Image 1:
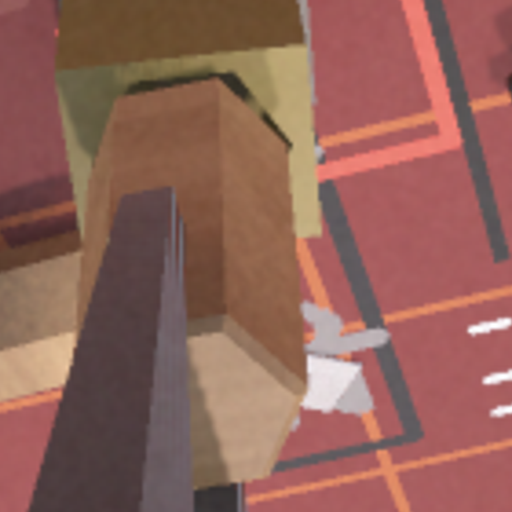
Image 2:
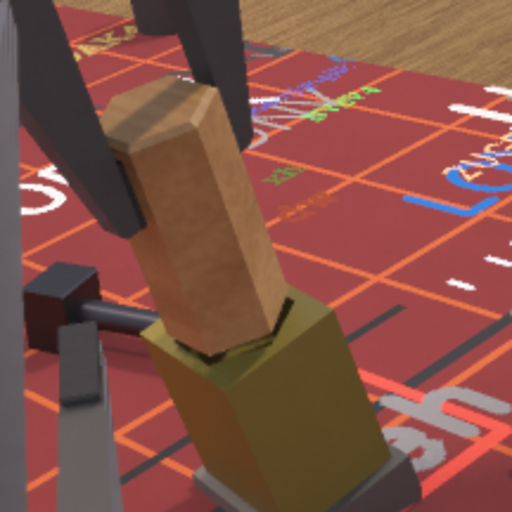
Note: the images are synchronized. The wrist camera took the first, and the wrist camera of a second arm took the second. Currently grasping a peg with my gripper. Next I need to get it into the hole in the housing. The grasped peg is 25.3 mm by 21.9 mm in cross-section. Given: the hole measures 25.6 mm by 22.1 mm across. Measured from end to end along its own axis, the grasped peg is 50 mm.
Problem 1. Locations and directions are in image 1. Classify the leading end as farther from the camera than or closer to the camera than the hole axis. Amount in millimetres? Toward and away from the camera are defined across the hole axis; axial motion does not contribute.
1 mm closer
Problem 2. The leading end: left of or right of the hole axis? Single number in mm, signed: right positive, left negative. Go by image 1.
-1
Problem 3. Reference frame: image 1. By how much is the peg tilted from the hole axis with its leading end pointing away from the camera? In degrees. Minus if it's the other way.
-2
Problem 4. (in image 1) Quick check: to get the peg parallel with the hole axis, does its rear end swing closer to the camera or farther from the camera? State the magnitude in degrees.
2° closer
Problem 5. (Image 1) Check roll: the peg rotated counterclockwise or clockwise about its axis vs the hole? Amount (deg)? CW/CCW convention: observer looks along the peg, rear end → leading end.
6° counterclockwise
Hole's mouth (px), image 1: (191, 155)
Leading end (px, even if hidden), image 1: (186, 158)
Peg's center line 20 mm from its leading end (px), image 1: (186, 249)
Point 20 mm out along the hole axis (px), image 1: (195, 239)
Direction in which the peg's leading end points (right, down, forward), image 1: [0.00, -0.62, 0.79]
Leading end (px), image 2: (229, 317)
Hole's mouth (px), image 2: (233, 321)
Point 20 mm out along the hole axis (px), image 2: (199, 244)
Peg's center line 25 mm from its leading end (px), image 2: (191, 217)
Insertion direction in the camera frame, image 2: [0.39, 0.77, 0.50]
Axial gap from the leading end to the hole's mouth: 2 mm
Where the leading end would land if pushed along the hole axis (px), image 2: (232, 324)
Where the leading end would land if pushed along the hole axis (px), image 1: (186, 150)
